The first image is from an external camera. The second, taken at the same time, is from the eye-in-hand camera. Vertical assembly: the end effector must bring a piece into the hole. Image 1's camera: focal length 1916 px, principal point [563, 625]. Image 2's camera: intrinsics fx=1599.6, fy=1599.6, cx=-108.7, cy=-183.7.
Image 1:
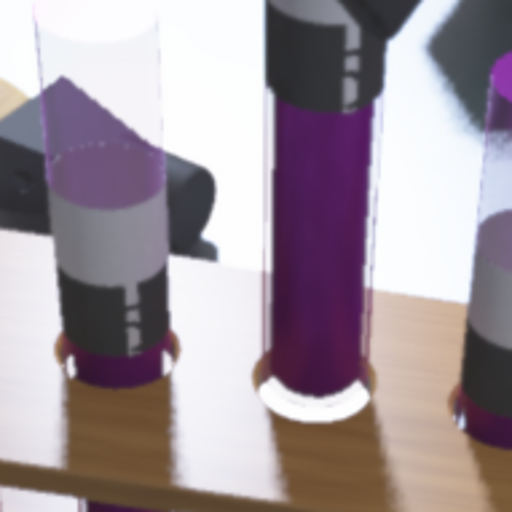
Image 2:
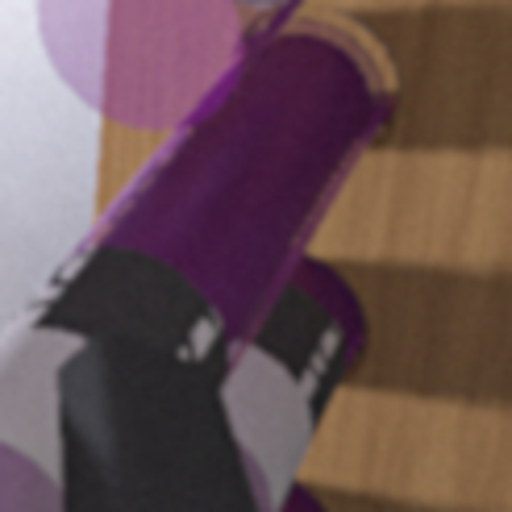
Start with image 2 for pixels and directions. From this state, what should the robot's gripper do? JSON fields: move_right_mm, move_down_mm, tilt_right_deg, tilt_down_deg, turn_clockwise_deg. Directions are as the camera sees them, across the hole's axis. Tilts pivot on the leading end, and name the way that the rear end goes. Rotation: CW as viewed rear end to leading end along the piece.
{"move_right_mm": 0.1, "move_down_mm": 0.0, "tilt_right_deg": 0, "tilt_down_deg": 0, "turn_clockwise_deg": 0}
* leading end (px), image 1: [314, 376]
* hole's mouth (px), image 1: [314, 378]
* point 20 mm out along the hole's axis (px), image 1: [318, 249]
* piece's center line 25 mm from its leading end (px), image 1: [320, 213]
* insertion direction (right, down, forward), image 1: [-0.12, 0.67, 0.73]
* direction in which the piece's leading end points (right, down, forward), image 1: [-0.12, 0.67, 0.73]
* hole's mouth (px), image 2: [314, 83]
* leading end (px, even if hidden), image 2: [313, 83]
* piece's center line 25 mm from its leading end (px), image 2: [220, 213]
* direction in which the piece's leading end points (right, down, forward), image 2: [0.50, -0.27, 0.82]
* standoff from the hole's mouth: 0.2 mm
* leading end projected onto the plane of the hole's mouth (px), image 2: [313, 83]
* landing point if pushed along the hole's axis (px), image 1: [314, 377]
